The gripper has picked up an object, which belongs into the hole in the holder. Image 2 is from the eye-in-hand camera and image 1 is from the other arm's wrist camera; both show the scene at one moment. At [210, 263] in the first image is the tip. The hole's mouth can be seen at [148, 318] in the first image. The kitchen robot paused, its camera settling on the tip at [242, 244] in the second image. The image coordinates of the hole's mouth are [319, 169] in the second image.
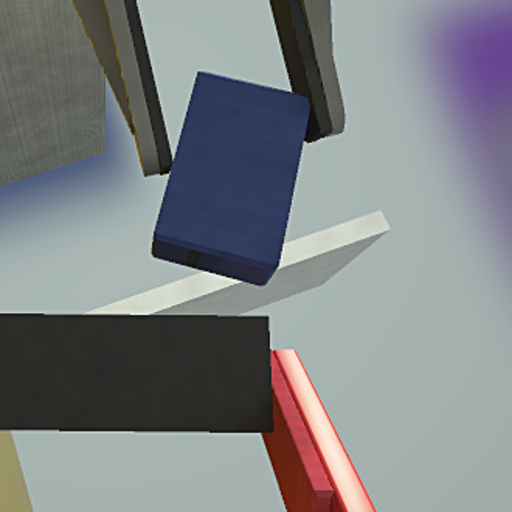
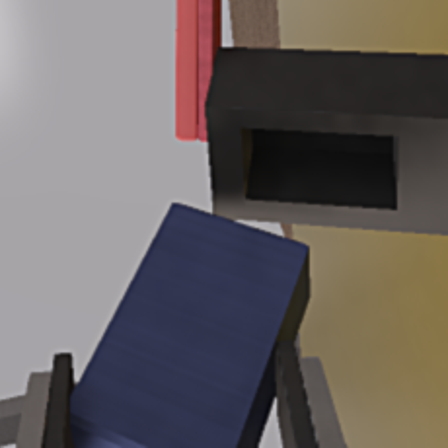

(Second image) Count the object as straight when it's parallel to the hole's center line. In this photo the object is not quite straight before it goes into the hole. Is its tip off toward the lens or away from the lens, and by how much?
Toward the lens, 11°
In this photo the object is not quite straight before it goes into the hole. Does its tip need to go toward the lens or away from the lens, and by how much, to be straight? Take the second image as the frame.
Away from the lens, 11°
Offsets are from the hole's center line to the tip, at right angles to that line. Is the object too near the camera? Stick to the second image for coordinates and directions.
No
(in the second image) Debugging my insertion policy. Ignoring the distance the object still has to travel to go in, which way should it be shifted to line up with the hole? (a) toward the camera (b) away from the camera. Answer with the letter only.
a
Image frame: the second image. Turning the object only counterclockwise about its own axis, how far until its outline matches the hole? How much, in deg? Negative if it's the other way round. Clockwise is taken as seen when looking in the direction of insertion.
2
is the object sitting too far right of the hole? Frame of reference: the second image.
no
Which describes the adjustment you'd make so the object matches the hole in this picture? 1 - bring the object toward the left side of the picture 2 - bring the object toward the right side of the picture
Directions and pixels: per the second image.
2
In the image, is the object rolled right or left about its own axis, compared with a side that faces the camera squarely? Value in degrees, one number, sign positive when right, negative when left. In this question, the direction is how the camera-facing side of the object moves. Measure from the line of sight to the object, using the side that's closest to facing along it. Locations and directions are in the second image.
-17
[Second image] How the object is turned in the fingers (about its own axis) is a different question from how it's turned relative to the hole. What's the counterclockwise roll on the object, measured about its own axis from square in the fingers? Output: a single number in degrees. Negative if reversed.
5
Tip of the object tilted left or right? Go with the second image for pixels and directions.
Right
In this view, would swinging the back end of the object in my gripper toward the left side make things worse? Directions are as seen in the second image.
Yes
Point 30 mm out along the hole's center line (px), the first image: [147, 136]
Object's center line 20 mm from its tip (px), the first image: [235, 160]
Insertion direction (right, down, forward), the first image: [-0.01, 0.97, -0.25]
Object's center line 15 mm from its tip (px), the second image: [203, 336]
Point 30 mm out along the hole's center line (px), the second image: [311, 339]
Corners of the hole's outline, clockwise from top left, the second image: [240, 127], [398, 136], [397, 210], [245, 199]
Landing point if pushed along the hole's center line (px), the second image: [249, 198]
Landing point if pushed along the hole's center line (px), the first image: [212, 320]
